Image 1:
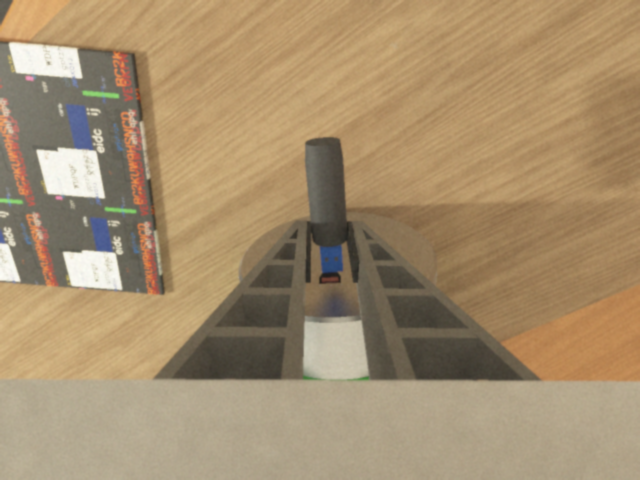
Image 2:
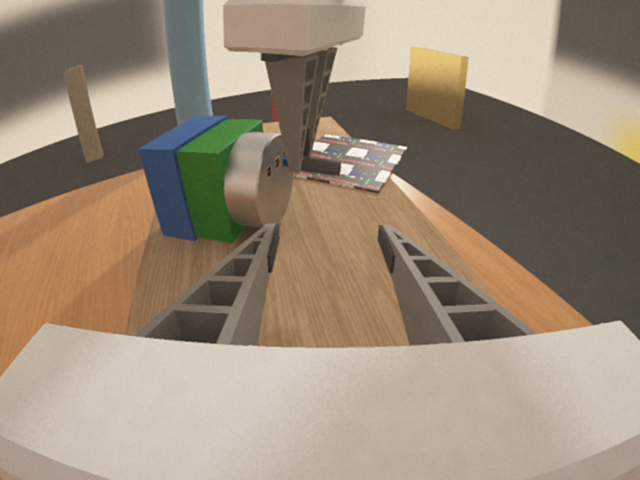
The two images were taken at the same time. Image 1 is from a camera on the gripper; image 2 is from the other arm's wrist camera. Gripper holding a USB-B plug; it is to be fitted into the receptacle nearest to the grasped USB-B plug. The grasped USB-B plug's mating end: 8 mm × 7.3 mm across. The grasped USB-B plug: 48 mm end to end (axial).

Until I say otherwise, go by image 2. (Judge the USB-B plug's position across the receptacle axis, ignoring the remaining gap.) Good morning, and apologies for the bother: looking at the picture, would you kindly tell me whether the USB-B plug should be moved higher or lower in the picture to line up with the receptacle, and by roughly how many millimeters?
Lower, by 2.2 mm
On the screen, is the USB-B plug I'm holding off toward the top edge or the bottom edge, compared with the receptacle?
top
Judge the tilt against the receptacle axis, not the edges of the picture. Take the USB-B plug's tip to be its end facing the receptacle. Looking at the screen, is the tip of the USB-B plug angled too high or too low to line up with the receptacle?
Too high
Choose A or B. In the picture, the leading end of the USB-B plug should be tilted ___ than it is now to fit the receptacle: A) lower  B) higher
A
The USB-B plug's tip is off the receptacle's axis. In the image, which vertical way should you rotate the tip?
Down
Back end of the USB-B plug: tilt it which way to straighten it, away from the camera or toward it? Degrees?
Toward the camera, 2°
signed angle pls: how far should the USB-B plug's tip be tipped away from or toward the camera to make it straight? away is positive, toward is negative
+2°
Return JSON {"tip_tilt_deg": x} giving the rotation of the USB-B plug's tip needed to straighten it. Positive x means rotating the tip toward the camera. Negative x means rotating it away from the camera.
{"tip_tilt_deg": -2}
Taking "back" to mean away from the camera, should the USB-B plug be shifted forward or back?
back
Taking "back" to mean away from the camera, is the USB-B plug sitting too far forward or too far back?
too far forward
